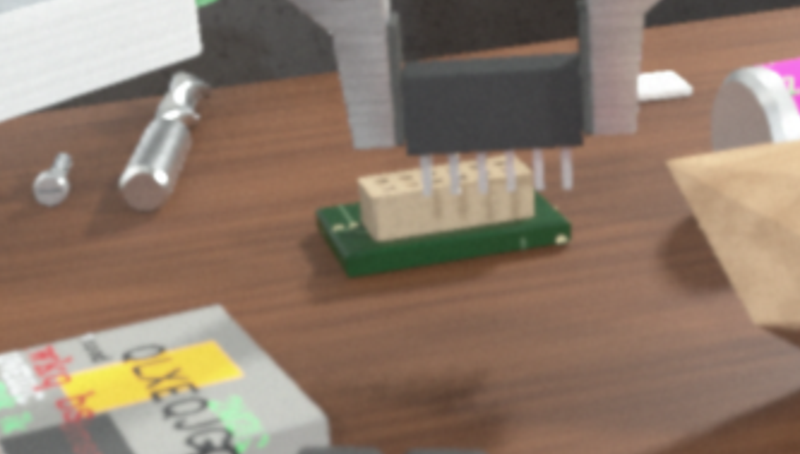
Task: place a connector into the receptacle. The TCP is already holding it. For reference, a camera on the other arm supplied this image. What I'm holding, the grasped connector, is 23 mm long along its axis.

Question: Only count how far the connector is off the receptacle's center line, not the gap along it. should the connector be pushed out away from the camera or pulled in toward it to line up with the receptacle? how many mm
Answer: pushed out away from the camera, 35.4 mm
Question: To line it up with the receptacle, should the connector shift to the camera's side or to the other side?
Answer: the other side
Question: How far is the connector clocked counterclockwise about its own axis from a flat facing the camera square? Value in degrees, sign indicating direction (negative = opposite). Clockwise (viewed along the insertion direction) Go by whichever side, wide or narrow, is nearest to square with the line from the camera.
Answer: -1
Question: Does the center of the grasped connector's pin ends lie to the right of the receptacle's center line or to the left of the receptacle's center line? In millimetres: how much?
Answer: Right, 10.0 mm
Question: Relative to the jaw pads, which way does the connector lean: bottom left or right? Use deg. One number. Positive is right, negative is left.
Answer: 0
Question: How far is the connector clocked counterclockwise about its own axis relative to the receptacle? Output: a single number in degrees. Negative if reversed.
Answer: -17
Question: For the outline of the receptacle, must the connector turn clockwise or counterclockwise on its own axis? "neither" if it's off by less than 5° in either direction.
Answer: Counterclockwise
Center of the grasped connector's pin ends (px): (497,186)
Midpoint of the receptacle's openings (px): (444,175)
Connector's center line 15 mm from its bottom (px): (492,107)
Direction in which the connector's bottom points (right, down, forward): [0.07, 0.94, 0.34]
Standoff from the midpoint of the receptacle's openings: 8.8 mm
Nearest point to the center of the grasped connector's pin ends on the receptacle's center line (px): (441,134)
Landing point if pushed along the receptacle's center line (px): (500,231)
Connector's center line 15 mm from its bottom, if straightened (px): (492,107)
